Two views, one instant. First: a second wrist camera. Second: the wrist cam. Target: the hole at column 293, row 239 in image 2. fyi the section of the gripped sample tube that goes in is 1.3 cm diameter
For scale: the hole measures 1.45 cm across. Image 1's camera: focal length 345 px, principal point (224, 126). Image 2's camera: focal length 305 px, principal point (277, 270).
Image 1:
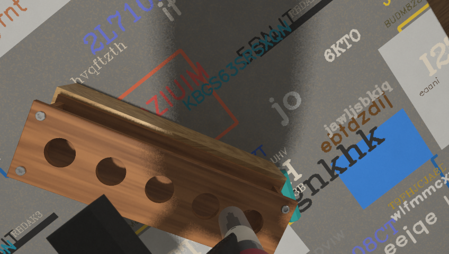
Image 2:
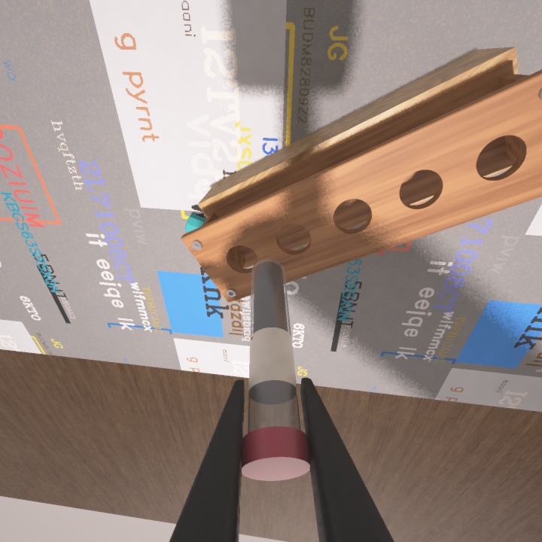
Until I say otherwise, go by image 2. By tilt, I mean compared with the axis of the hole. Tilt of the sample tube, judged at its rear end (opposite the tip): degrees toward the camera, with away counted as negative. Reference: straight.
-4°
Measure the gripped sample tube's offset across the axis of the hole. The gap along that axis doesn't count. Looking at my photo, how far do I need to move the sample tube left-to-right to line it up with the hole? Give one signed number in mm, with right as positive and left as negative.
+7.6 mm
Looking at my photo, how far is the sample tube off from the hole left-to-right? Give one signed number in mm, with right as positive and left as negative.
-7.6 mm
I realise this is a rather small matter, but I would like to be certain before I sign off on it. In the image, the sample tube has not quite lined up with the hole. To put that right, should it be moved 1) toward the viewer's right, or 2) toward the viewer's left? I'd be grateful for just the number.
1
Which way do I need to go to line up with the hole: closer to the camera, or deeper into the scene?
Closer to the camera.
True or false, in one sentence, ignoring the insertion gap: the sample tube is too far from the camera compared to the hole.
True, it is too far from the camera.
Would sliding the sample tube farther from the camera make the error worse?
Yes
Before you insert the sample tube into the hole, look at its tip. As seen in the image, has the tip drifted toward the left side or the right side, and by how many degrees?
The left side, 10 degrees
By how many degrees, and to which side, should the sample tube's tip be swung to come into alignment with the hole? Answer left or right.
10 degrees, right
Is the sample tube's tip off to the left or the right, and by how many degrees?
The left, 10°
